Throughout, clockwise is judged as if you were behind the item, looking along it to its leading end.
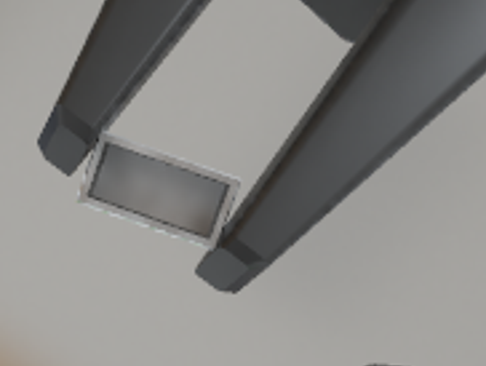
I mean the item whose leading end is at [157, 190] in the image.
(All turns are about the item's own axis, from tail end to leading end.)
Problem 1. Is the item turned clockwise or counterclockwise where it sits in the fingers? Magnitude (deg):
clockwise, 18 deg
